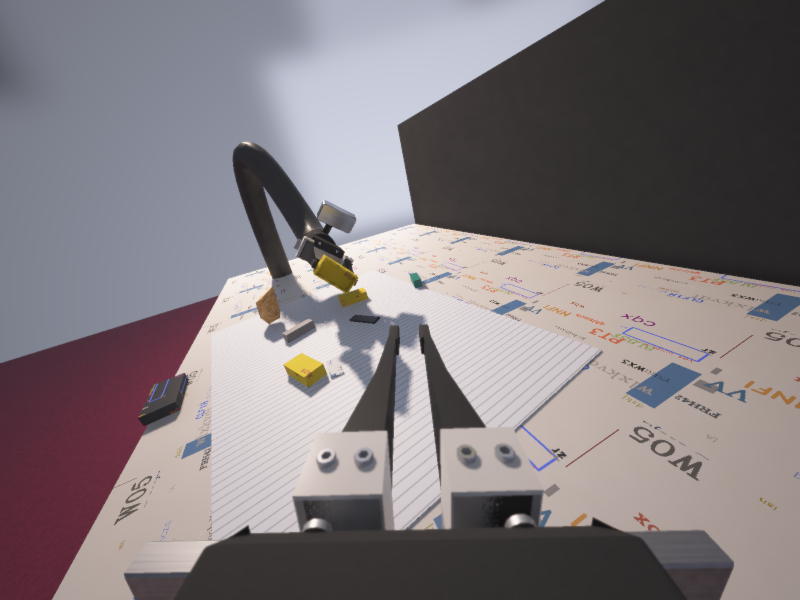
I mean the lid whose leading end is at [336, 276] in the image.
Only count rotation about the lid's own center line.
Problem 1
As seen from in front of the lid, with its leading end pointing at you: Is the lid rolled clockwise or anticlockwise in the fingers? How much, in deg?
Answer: Clockwise, 8.4°
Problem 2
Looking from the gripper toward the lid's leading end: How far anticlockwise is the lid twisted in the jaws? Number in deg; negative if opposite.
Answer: 8.4
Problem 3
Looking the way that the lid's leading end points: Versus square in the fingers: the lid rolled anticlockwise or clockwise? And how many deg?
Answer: Anticlockwise, 8.4°
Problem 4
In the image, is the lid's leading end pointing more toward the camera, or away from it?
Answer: Toward
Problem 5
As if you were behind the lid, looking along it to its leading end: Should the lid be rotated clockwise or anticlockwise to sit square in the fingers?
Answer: Clockwise
